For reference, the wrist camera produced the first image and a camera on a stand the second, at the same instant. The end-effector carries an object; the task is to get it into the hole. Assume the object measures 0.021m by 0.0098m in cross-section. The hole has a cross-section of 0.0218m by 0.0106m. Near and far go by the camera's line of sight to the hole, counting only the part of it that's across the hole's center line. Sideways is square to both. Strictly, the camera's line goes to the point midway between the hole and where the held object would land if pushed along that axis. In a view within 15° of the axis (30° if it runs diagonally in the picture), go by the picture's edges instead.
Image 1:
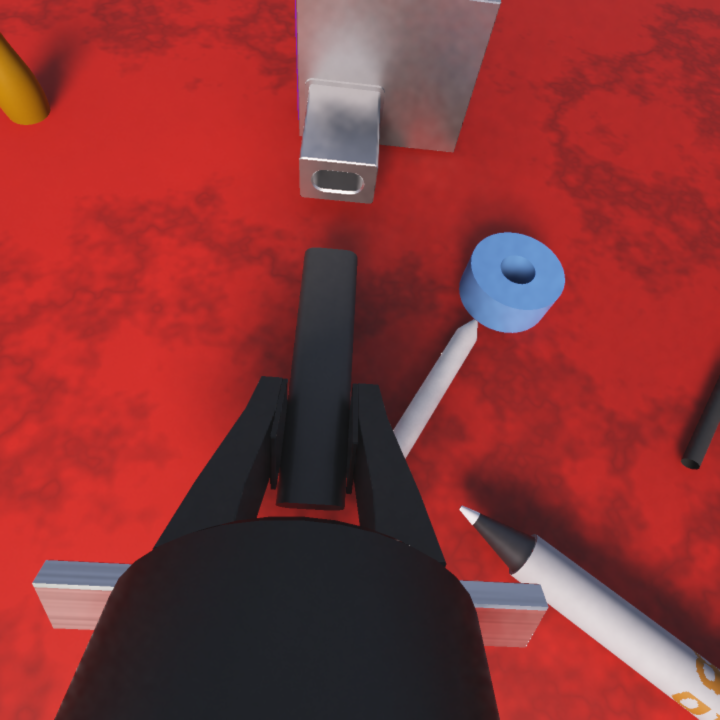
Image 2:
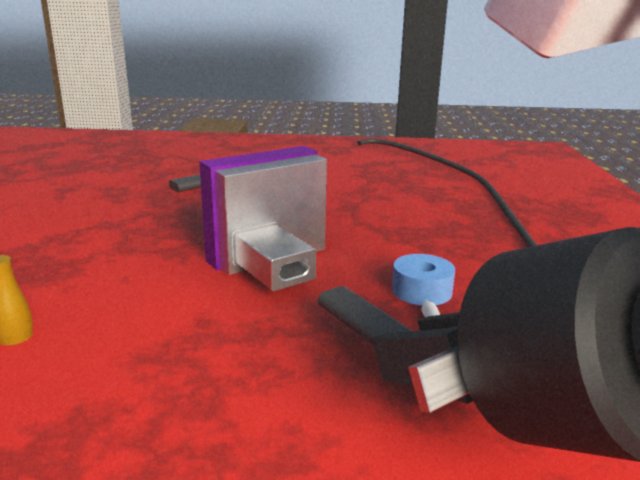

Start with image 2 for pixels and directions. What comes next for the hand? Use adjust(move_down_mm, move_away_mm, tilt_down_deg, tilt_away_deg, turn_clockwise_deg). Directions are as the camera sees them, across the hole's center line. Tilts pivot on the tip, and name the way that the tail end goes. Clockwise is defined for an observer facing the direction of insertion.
adjust(0.1, 0.2, 0, 0, 0)
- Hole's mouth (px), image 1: [337, 182]
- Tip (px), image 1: [331, 256]
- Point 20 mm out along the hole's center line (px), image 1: [334, 217]
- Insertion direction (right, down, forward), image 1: [0.04, -0.89, 0.45]
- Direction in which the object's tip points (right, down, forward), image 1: [0.04, -0.89, 0.45]
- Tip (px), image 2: [332, 296]
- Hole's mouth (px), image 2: [294, 270]
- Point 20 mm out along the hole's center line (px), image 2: [312, 282]
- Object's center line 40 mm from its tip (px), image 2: [376, 326]
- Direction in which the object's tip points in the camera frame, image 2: [-0.57, -0.33, 0.75]
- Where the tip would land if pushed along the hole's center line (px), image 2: [294, 269]
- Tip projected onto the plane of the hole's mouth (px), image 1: [337, 181]
